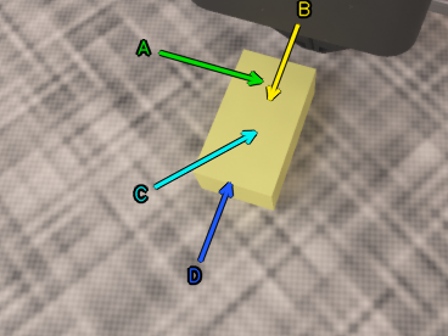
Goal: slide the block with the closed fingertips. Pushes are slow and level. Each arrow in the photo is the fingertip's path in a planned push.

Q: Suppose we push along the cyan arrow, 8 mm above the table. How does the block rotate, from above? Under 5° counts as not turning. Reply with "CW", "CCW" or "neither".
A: CCW
